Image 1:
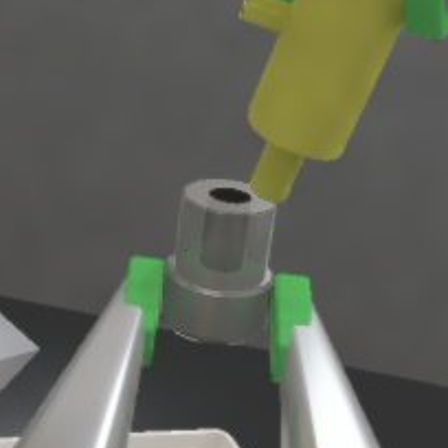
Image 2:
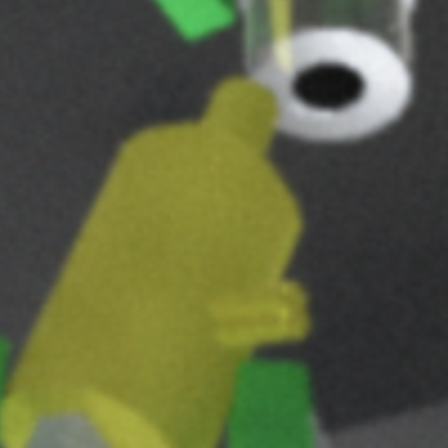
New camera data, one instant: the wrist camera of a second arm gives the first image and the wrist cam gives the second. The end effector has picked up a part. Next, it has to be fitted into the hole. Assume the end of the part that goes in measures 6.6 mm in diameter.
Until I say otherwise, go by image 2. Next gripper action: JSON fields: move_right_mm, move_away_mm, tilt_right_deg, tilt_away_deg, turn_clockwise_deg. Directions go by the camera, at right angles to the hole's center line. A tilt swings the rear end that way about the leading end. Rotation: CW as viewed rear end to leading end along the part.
{"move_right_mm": 7.8, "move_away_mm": 1.7, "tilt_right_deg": 16, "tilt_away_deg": 3, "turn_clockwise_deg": 0}
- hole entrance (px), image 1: [230, 195]
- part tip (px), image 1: [267, 191]
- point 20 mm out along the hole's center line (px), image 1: [245, 85]
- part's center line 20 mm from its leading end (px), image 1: [312, 90]
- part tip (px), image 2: [249, 101]
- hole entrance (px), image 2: [328, 86]
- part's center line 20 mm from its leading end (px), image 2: [185, 248]
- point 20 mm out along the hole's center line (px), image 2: [332, 244]
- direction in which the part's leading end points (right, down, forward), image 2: [0.35, -0.65, 0.68]
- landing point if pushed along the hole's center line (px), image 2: [249, 75]
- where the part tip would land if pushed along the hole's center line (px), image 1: [264, 211]

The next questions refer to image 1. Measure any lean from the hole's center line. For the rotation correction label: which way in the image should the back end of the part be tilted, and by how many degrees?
Left, 13°

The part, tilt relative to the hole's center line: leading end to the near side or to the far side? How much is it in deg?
10° to the far side

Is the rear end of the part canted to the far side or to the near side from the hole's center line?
near side
